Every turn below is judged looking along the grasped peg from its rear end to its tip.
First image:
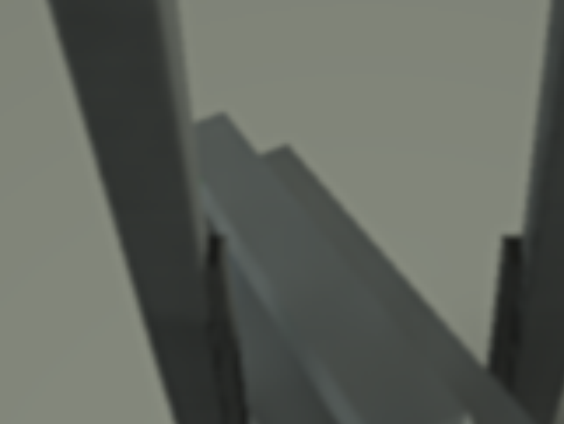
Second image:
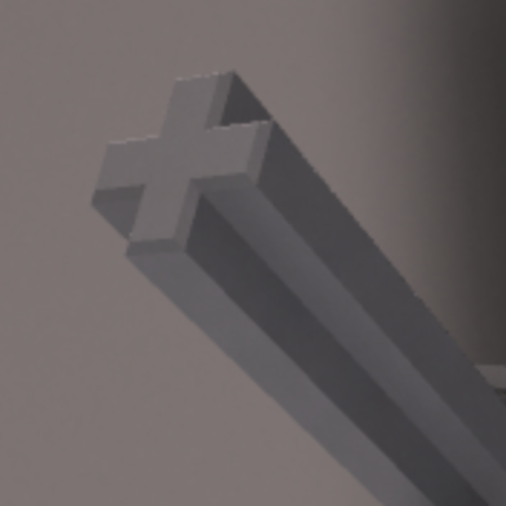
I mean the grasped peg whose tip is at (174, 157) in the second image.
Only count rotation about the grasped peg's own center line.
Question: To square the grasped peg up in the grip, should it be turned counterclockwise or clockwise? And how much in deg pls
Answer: 15.3° clockwise
